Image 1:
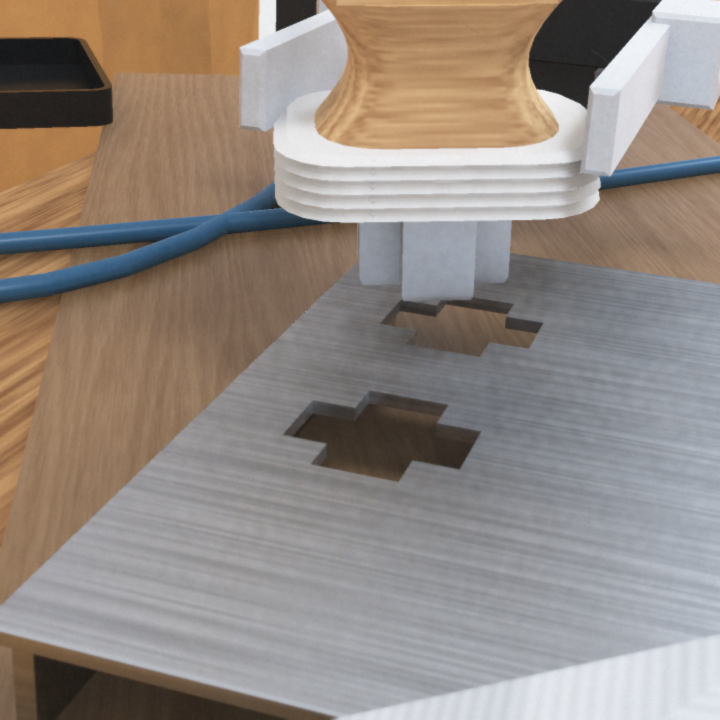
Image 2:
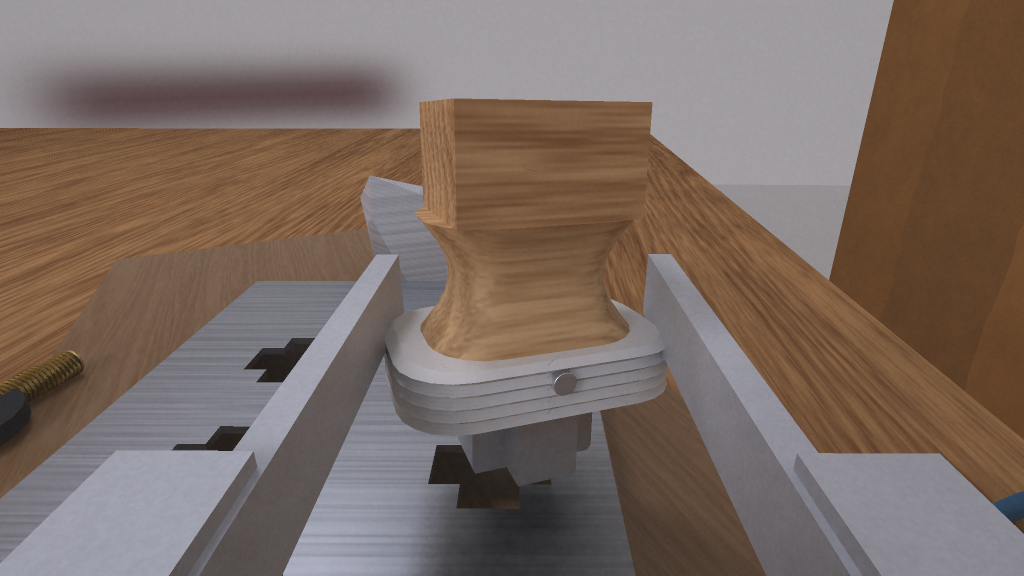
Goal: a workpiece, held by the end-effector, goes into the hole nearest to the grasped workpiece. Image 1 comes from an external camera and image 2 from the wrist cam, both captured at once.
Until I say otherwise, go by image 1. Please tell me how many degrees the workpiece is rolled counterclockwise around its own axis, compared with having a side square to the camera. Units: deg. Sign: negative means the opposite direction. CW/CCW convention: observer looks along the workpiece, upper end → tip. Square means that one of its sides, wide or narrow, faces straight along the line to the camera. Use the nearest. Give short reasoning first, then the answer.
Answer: Across its tip, its midline runs from (361, 270) to (499, 268)
Square to the camera, that would run from (361, 268) to (500, 271)
So it's rolled about 6° counterclockwise
=> 6
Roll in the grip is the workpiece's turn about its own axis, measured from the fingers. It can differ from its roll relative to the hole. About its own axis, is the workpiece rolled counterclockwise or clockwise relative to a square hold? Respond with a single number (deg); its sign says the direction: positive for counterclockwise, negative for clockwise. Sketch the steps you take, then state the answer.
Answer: Across its tip, its midline runs from (361, 270) to (499, 268)
Square in the fingers, that would run from (365, 260) to (498, 279)
So it's rolled about 21° counterclockwise
=> 21
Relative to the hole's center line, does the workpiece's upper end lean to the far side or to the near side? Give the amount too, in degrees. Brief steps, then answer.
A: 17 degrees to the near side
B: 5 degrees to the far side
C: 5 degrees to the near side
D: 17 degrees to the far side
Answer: Tip at (430, 269)
30 mm back along its center line: (435, 118)
If it were straight, that would be at (441, 114)
The difference has a component of 3.6 px to the near side
At about 1.31 px/mm, that's 3.6 / 1.31 = 2.7 mm
Its upper end leans asin(2.7 / 30) = 5° that way, so its tip points to the far side
=> C
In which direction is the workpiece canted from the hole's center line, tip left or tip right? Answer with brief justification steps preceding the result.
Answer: Tip at (430, 269)
30 mm back along its center line: (435, 118)
If it were straight, that would be at (441, 114)
The difference has a component of 5.9 px left
At about 5.55 px/mm, that's 5.9 / 5.55 = 1.1 mm
Its upper end leans asin(1.1 / 30) = 2° that way, so its tip points right
=> Right
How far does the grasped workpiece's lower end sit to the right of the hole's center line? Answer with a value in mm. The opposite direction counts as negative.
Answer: -6.7
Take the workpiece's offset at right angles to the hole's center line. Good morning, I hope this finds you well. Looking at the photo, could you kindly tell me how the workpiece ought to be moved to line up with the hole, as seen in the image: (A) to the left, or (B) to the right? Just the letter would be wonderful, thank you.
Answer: B
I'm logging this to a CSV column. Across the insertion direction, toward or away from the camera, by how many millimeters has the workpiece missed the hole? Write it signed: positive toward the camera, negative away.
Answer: -5.3
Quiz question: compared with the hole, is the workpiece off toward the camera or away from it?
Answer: Away from it
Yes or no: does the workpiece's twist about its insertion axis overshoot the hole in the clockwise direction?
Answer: No
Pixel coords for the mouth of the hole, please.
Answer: (462, 323)
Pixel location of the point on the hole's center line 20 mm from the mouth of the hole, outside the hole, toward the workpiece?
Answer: (470, 222)
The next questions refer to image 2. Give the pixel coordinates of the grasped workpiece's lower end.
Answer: (523, 446)
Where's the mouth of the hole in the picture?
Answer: (491, 463)
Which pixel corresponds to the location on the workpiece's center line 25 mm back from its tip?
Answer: (524, 345)
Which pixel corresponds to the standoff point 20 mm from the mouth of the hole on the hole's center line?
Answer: (489, 393)
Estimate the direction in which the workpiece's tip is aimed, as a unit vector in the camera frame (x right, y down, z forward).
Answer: [-0.01, 0.96, 0.29]
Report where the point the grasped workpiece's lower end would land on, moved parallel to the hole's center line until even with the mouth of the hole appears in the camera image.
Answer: (523, 474)
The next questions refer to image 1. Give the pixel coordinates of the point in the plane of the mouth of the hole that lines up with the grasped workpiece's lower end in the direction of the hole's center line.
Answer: (428, 310)
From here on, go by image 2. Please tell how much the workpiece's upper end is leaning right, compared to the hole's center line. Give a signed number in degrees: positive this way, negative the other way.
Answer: 1
